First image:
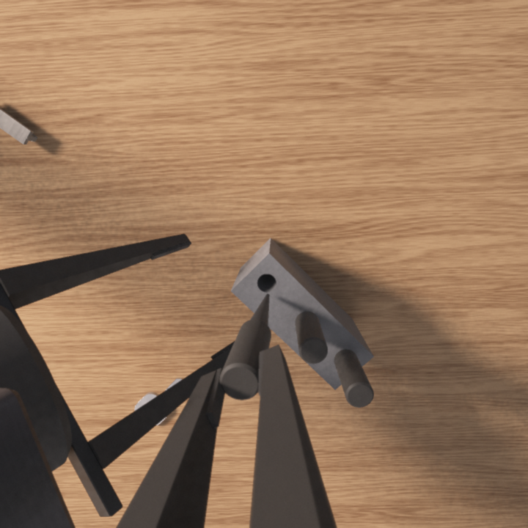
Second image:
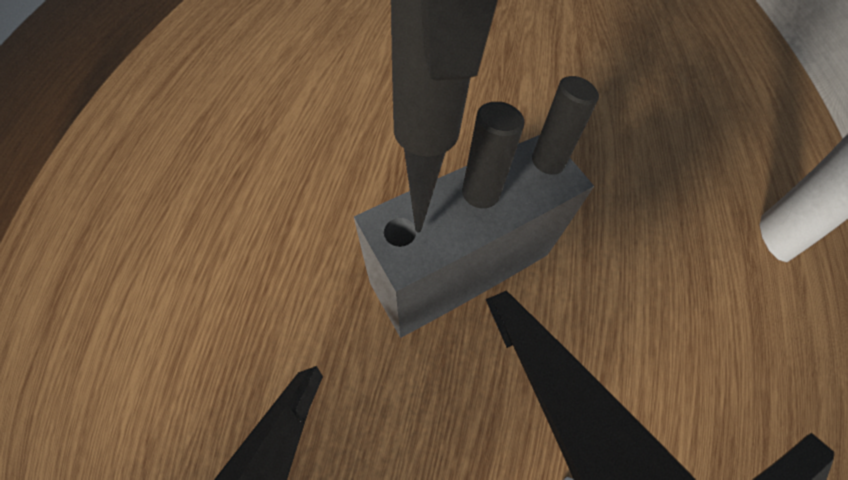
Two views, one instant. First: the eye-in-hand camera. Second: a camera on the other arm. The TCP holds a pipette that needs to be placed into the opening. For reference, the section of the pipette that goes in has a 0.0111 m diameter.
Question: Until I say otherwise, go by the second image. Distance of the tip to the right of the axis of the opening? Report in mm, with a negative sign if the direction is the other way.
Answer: 6.4

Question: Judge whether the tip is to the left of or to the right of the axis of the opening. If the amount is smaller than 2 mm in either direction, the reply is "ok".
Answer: Right

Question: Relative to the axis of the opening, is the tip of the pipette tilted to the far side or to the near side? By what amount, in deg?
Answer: Far side, 5°

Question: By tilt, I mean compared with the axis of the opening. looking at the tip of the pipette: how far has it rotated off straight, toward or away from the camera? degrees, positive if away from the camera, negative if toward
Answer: +5°

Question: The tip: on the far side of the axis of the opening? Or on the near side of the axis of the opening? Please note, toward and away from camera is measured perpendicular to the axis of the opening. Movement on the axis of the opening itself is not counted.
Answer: Near side

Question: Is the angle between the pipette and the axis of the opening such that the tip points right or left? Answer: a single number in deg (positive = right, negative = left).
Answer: -1

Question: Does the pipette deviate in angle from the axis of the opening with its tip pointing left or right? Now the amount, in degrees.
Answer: Left, 1°
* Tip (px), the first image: (267, 295)
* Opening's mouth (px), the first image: (266, 283)
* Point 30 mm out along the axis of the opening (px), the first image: (265, 297)
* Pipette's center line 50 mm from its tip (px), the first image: (256, 329)
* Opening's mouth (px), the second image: (400, 232)
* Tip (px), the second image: (418, 229)
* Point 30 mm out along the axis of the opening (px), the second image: (397, 182)
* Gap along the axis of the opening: 4.0 mm
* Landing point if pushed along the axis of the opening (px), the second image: (418, 234)
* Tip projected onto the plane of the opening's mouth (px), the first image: (267, 293)

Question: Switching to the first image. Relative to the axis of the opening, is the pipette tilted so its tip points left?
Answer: No
